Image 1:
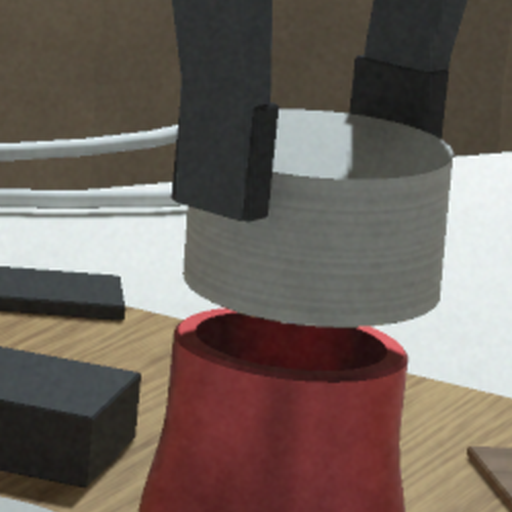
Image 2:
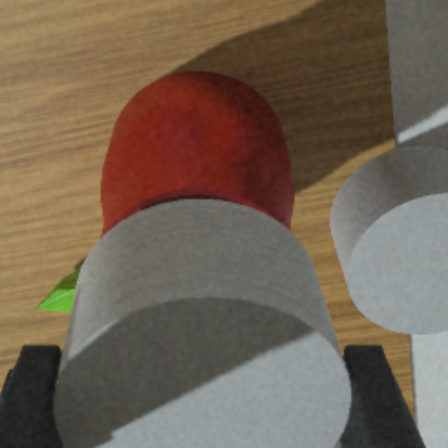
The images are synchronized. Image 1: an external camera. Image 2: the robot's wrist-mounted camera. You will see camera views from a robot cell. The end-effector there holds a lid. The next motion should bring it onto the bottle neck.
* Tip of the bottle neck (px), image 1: (290,340)
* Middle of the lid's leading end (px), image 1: (310,285)
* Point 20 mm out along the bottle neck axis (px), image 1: (300,244)
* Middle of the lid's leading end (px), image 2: (198,302)
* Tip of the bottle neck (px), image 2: (196,279)
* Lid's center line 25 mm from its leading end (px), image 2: (202,393)
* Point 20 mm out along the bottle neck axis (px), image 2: (195,340)
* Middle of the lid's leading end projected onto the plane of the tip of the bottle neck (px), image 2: (198,267)
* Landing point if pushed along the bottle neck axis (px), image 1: (304,345)

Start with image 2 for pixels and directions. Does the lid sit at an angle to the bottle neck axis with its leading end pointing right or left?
Left

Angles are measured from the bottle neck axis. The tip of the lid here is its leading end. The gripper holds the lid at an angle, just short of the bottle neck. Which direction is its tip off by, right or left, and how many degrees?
Left, 2 degrees

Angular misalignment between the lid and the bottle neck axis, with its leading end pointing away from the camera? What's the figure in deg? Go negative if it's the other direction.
0

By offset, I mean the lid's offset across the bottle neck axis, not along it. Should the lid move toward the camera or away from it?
away

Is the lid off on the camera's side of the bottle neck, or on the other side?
the camera's side

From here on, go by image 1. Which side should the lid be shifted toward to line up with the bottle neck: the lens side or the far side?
the far side

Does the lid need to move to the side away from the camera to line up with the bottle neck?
Yes
